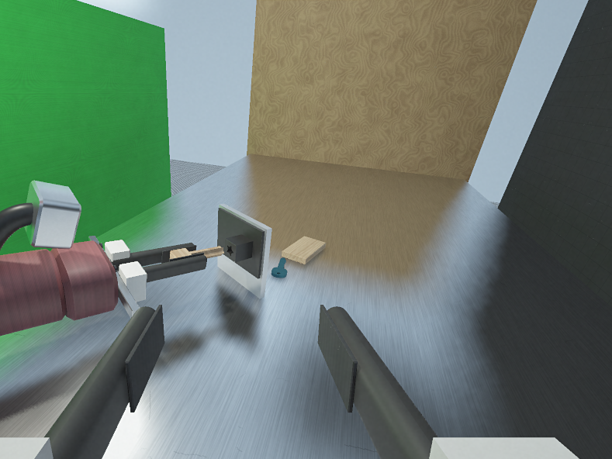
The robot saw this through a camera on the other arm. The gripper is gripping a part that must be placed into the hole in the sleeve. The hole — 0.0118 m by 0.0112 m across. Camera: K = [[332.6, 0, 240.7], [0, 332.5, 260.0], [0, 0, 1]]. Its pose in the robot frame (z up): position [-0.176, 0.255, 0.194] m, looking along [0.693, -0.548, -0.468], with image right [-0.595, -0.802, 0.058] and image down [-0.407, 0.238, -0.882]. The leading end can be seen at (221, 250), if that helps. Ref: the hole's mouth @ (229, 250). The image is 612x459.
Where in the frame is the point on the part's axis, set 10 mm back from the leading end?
(213, 252)
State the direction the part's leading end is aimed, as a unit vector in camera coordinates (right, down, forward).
[0.80, -0.18, 0.57]
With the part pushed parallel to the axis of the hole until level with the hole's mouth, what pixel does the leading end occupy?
(226, 249)
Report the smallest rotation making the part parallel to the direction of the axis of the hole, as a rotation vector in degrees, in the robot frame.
[-3, 0, 0]
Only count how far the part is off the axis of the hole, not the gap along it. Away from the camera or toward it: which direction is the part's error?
Away from the camera.
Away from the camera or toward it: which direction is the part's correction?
Toward the camera.
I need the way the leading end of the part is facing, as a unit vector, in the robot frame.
[0.00, -1.00, -0.06]
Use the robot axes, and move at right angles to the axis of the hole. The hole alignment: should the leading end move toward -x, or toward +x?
-x
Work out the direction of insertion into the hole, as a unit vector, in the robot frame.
[0.00, -1.00, 0.00]
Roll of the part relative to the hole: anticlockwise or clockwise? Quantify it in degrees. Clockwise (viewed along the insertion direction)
Can't tell exactly from this view: probably between 37° clockwise and 9° anticlockwise. A closer look or another angle would help.
